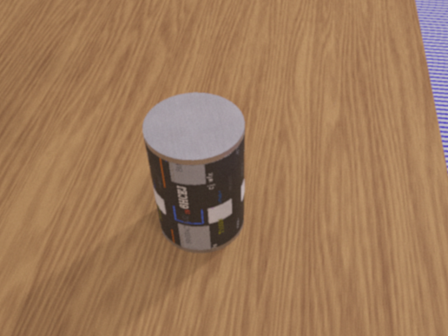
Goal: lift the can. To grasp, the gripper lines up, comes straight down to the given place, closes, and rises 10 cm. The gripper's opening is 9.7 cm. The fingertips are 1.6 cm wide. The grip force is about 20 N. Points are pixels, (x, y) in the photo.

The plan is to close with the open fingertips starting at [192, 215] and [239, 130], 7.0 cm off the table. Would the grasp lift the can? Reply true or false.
true
